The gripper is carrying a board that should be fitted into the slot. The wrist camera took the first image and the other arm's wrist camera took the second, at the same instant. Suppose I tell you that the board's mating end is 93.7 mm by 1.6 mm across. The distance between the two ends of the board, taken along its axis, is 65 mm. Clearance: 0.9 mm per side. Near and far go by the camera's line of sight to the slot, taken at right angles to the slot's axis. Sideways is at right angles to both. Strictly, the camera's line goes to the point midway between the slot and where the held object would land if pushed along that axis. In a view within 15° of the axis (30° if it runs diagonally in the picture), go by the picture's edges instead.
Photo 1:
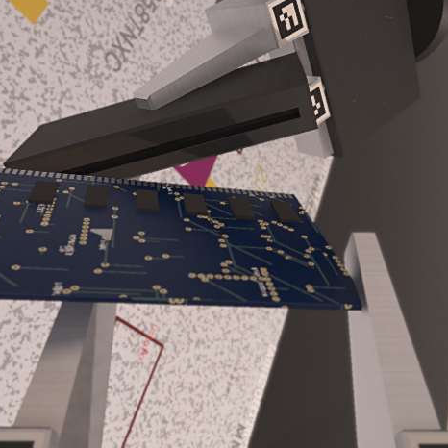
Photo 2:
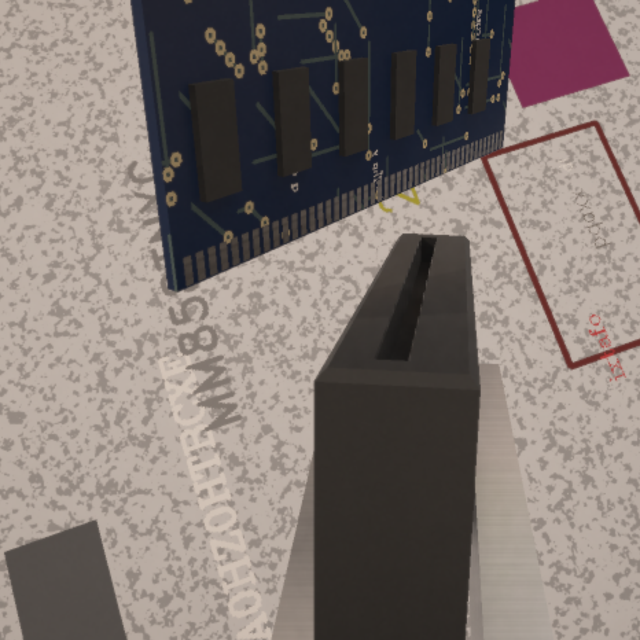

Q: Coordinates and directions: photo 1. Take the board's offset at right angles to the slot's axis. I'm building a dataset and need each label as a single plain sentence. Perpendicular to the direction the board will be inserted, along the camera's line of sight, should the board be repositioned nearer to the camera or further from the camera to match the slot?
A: It should be repositioned nearer to the camera.

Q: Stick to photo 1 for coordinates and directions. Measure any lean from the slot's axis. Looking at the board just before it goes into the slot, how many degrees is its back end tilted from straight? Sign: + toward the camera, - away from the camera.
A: +8°

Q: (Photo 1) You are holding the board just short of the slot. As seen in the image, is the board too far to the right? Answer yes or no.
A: Yes

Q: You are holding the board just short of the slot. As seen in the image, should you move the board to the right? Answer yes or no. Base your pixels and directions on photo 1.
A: No

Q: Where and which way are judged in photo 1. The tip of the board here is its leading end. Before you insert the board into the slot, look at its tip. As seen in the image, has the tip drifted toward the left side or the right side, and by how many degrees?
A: The left side, 9 degrees

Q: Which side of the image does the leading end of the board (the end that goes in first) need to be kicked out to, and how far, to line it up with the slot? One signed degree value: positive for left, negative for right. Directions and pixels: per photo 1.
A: -9°

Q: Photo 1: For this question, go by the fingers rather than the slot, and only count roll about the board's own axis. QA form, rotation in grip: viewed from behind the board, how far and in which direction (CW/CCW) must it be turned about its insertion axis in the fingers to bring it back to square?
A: 9° CCW

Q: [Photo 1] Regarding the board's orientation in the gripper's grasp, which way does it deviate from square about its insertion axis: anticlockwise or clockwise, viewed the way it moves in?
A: Clockwise

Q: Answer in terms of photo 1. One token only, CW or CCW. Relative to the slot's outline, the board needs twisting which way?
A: CCW

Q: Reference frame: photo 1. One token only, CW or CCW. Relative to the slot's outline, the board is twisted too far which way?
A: CW

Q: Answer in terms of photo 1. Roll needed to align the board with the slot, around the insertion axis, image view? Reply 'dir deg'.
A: ccw 26
